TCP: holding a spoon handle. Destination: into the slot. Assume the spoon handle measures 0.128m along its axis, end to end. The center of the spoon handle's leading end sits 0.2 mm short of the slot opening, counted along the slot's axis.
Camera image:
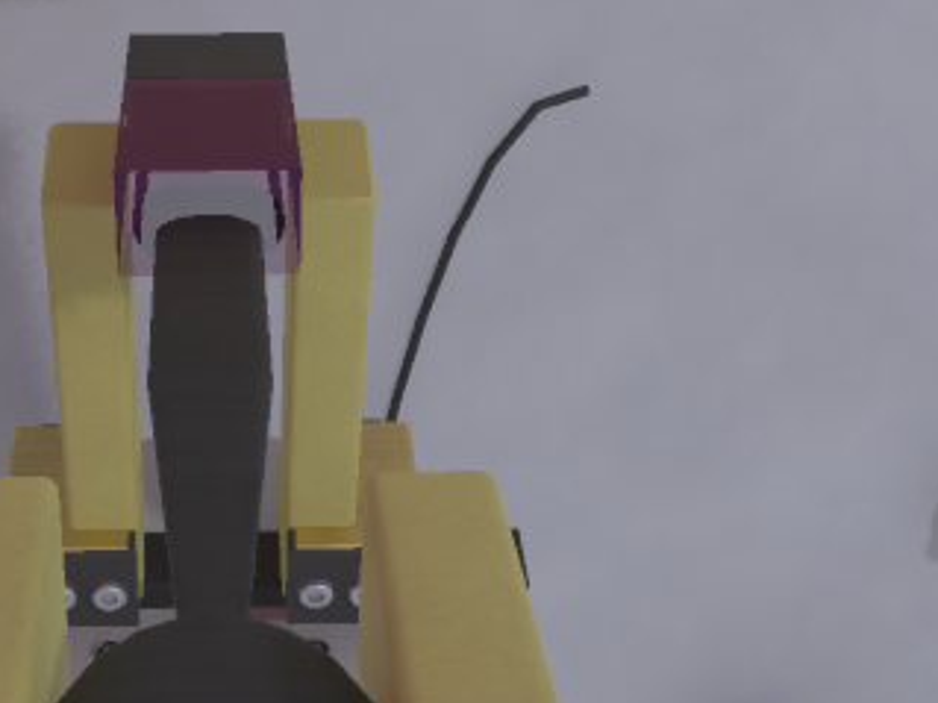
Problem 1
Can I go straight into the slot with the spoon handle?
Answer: Yes. It's lined up and straight, so push it straight in.
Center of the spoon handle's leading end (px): (208, 224)
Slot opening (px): (208, 224)
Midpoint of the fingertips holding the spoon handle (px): (212, 574)
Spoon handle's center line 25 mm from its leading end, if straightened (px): (209, 309)
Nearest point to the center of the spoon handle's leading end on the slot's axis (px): (208, 224)
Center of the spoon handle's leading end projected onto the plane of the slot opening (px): (208, 224)
